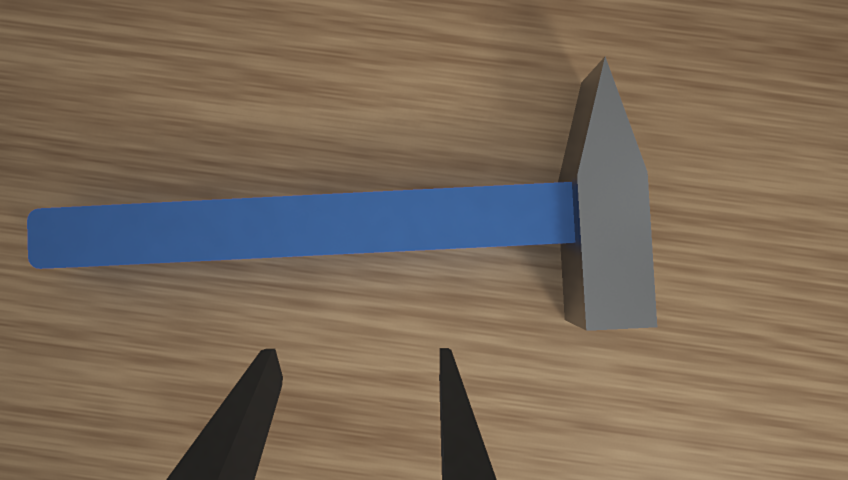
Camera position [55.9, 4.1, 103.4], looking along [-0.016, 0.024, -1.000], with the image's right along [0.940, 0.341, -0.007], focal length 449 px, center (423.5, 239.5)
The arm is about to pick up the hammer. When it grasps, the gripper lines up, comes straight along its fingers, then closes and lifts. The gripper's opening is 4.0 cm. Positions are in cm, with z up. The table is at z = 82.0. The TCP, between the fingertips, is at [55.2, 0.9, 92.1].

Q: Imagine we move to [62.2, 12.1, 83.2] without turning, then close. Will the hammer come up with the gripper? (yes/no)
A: no
